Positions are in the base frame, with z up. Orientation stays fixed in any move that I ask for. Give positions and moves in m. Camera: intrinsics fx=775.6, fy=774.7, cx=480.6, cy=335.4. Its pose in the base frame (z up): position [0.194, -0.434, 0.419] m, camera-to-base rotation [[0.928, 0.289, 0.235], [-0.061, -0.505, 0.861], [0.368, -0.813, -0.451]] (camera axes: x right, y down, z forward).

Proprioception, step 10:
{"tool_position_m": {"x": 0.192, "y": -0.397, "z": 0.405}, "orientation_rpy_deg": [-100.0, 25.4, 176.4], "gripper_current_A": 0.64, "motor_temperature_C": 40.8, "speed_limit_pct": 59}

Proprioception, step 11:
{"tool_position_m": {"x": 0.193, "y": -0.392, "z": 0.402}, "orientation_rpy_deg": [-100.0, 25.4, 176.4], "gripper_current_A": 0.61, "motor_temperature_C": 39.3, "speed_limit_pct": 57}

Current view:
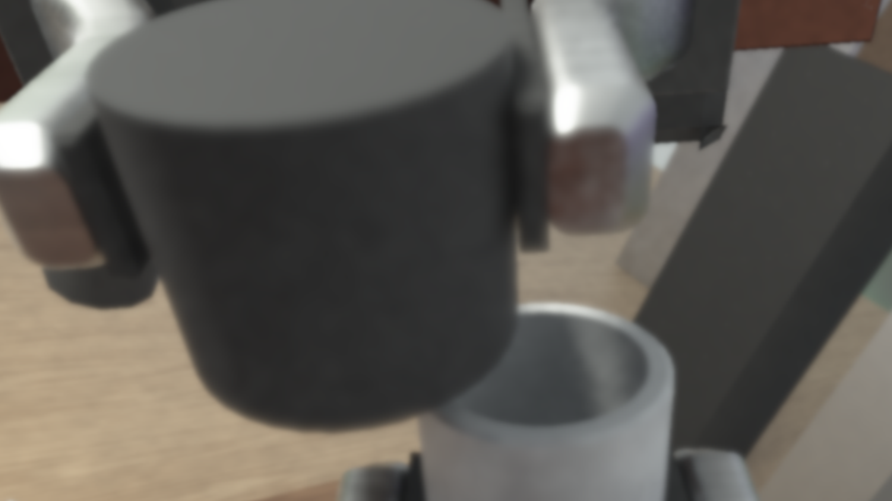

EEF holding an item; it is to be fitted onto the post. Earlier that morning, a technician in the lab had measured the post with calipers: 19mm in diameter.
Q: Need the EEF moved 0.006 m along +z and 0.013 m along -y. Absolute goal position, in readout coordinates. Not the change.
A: {"x": 0.193, "y": -0.405, "z": 0.408}
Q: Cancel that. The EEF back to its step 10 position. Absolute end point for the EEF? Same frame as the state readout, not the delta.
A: {"x": 0.192, "y": -0.397, "z": 0.405}
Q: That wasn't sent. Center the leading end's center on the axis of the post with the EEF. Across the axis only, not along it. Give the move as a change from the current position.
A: {"x": 0.012, "y": -0.002, "z": 0.006}
